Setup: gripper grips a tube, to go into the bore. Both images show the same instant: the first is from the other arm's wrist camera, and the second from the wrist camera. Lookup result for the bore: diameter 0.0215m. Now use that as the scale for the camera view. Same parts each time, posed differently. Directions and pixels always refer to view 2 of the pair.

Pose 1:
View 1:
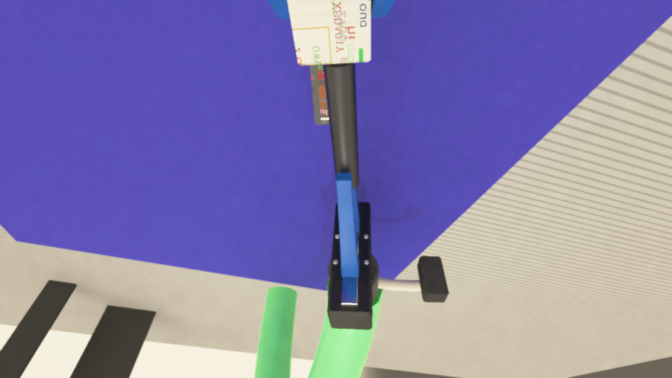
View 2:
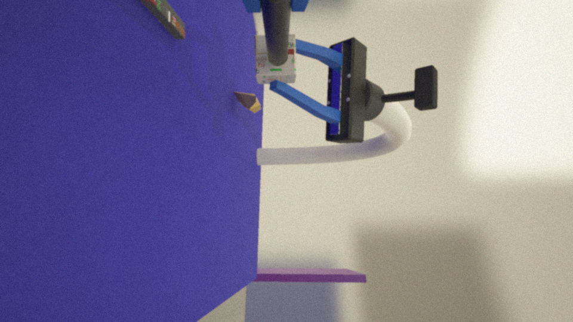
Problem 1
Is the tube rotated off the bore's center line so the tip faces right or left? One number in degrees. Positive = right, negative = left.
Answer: 0
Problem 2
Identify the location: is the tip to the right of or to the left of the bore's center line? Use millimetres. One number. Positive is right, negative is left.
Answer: 0.0
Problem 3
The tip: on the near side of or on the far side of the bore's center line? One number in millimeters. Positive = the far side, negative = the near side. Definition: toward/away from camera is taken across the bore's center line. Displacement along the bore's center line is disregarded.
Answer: 0.0
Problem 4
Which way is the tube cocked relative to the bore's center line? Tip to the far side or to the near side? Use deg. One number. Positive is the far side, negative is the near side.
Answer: 0
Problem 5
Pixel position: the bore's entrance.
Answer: (277, 55)
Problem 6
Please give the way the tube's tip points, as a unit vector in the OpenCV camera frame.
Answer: [-0.02, -0.04, 1.00]

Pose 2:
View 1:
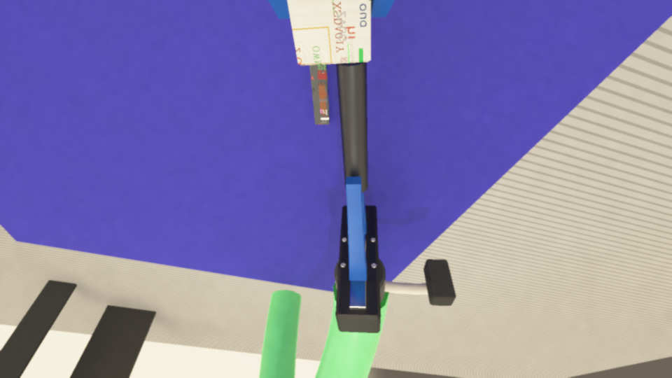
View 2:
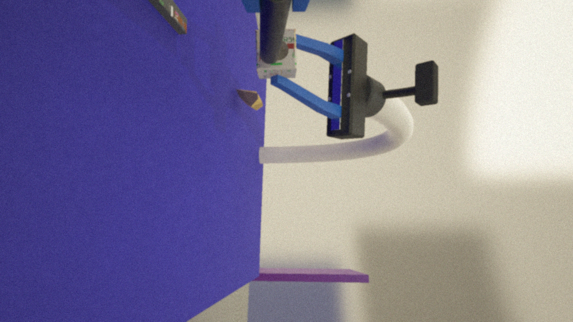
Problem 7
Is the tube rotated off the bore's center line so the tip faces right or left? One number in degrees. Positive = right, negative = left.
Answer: -5
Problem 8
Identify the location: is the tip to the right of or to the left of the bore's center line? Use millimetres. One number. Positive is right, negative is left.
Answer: -9.1
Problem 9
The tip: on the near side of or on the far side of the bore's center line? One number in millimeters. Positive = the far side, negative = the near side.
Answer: -6.9
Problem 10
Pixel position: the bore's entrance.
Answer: (278, 50)
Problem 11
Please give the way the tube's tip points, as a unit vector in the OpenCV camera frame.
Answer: [-0.10, -0.03, 0.99]

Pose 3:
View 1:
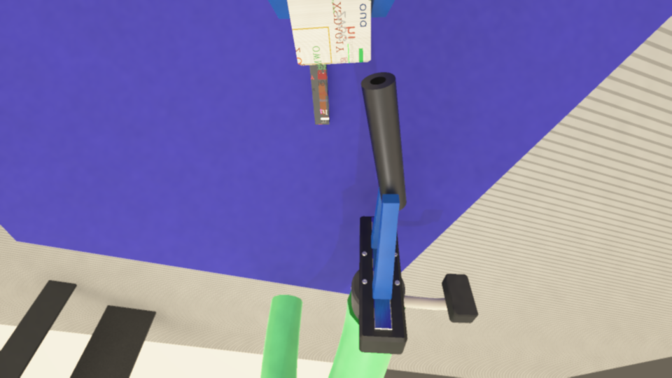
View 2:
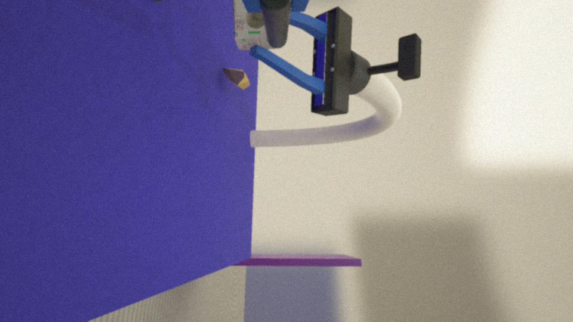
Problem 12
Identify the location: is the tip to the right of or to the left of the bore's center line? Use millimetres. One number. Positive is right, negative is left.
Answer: 19.1
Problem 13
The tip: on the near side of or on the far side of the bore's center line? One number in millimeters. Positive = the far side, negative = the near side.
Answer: -25.9
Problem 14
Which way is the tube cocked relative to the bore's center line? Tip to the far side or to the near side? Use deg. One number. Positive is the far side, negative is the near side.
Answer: 8
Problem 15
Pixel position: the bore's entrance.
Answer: (255, 18)
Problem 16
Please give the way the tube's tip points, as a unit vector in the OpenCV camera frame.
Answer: [-0.02, -0.21, 0.98]

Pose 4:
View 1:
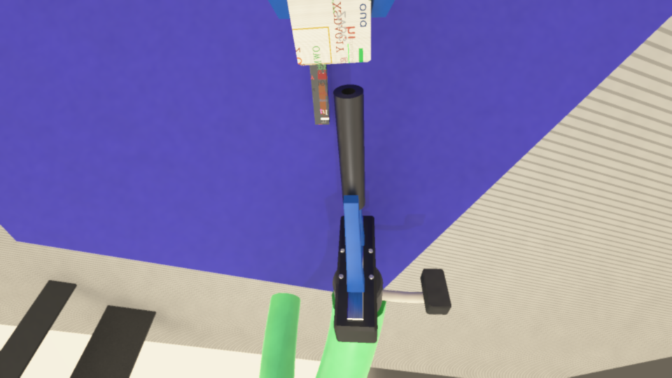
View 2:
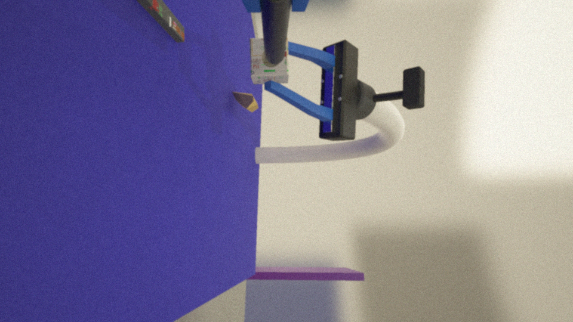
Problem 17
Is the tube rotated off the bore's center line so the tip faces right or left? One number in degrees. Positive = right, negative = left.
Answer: -2
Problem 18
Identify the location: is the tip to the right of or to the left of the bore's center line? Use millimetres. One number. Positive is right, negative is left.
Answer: 3.9
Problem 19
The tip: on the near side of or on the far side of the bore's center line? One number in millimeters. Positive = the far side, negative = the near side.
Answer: -5.5
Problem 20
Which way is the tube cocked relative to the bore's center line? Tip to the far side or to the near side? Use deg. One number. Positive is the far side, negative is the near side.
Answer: 0
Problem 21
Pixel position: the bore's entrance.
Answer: (271, 57)
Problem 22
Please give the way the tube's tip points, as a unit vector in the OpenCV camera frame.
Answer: [-0.04, -0.03, 1.00]
